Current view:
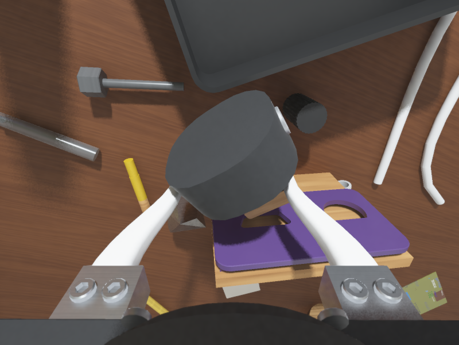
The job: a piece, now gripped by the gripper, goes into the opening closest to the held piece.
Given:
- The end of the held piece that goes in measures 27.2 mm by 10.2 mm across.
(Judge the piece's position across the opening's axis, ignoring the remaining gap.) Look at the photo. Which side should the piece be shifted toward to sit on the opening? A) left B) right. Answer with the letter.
A
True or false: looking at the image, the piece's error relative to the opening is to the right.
True
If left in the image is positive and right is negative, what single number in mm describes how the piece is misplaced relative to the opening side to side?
-2.4 mm
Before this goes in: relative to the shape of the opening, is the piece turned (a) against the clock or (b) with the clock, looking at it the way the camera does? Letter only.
b
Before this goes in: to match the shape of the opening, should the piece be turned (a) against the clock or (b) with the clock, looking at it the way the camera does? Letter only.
a
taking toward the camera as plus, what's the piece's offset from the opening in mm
+8.7 mm
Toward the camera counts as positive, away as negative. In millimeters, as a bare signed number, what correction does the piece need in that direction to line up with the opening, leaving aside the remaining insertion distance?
-8.7
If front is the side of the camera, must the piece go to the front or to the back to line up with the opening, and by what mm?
To the back, 8.7 mm.
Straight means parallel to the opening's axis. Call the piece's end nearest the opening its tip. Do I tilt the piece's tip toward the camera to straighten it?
Yes.
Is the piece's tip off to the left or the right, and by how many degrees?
The right, 28°
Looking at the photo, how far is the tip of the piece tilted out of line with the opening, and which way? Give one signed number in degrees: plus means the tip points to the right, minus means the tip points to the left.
28°
